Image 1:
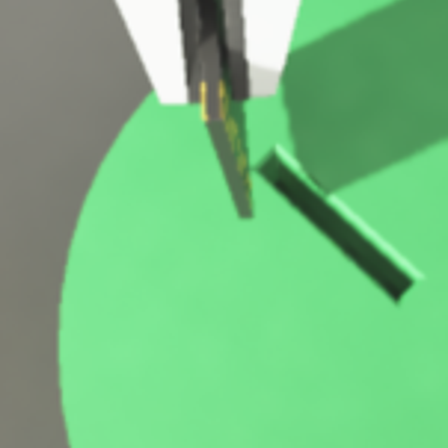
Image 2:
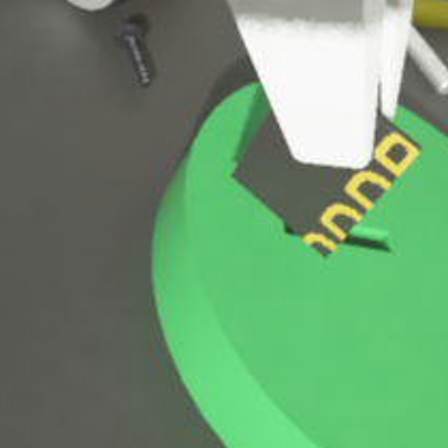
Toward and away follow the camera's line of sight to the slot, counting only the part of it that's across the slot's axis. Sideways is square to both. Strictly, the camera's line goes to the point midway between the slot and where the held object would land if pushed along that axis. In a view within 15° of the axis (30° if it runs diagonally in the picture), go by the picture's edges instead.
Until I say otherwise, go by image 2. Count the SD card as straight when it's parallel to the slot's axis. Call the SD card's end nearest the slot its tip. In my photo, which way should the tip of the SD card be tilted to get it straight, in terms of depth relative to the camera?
Toward the camera
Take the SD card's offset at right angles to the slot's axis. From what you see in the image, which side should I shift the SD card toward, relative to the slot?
The right
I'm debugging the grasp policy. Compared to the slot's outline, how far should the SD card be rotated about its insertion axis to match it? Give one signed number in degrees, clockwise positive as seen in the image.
-41°
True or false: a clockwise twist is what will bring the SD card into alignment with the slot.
False
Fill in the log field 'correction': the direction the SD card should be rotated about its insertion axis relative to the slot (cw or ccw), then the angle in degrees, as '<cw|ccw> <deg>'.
ccw 41
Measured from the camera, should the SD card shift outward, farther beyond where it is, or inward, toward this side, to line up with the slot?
Outward
